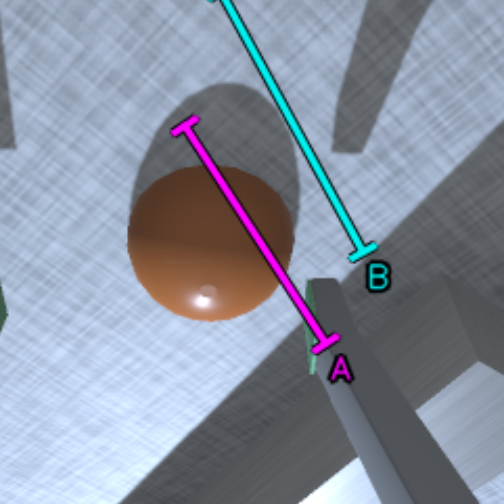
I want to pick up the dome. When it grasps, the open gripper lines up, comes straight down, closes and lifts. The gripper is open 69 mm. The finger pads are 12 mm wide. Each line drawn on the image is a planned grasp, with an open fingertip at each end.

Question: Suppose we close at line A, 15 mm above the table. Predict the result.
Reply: It slips out as the fingers close.
